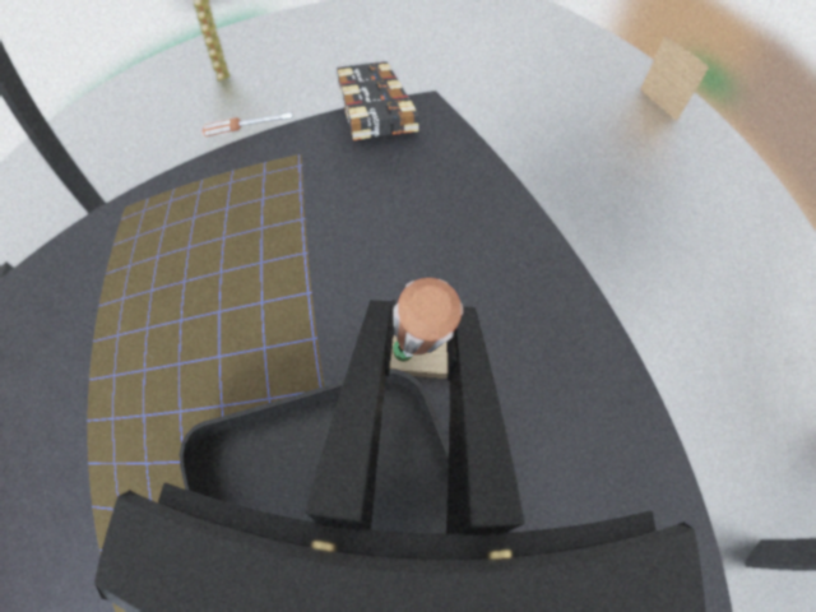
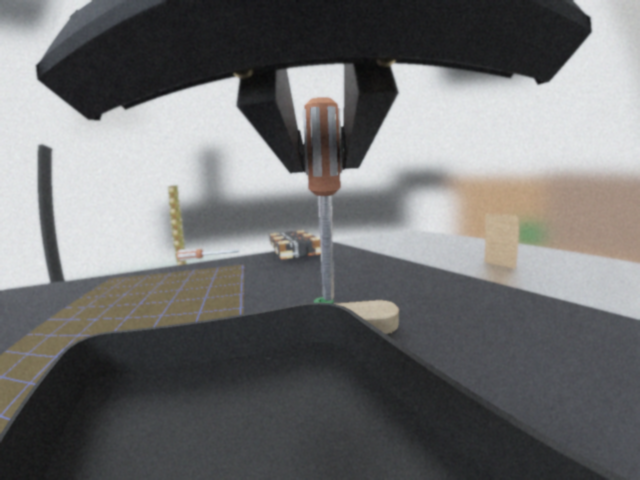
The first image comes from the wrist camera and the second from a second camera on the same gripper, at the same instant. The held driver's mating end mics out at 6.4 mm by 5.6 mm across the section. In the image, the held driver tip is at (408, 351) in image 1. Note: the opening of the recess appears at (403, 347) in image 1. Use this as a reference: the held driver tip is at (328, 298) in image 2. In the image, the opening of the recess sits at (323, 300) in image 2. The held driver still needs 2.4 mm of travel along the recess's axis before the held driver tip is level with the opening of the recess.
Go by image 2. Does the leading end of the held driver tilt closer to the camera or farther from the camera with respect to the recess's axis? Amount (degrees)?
13° farther
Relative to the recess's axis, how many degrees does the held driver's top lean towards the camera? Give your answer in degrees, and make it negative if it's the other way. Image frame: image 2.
13
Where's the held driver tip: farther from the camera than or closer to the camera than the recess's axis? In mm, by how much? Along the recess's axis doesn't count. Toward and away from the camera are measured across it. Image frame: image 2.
3.0 mm closer
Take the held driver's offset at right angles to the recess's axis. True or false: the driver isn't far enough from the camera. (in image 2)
True
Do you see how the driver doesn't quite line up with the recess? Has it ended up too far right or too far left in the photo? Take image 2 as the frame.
It's ended up too far right.
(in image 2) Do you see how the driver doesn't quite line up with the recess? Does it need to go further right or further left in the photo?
It needs to go further left.
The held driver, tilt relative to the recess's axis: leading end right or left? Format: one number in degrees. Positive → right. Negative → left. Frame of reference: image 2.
-1
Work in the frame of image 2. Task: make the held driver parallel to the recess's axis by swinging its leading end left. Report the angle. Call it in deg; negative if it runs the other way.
-1
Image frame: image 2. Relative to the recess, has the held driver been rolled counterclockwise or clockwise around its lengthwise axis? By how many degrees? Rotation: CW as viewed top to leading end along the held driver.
Can't tell exactly from this view: probably between 24° clockwise and 4° counterclockwise. I'd look again from closer, or from another side.
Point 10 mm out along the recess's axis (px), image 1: (404, 341)
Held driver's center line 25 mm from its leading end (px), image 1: (411, 346)
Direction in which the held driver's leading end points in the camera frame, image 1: [-0.05, 0.23, 0.97]
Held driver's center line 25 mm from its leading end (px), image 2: (327, 259)
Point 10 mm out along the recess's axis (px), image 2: (322, 284)
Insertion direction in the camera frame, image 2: [0.07, 0.99, 0.16]
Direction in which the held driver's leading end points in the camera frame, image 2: [0.04, 0.93, 0.37]
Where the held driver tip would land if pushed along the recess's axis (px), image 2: (328, 301)
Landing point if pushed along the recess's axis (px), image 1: (408, 352)
